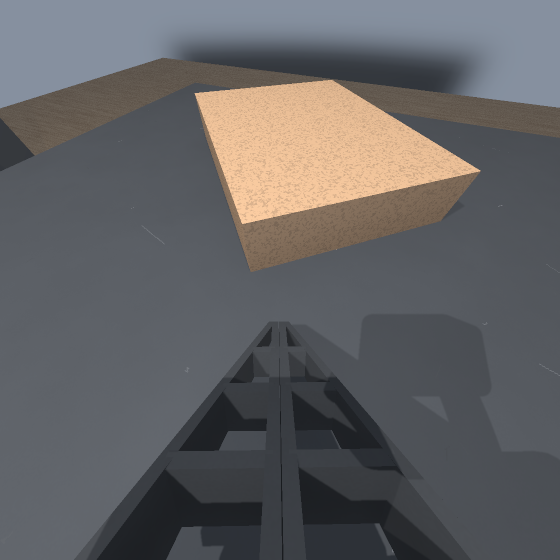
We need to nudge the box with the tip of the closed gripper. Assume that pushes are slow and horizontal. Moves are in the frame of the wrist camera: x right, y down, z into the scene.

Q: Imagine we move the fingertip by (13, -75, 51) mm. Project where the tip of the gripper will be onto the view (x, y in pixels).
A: (297, 210)

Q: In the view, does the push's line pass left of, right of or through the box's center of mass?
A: Through it

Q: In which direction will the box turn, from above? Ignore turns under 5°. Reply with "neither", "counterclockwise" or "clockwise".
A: neither
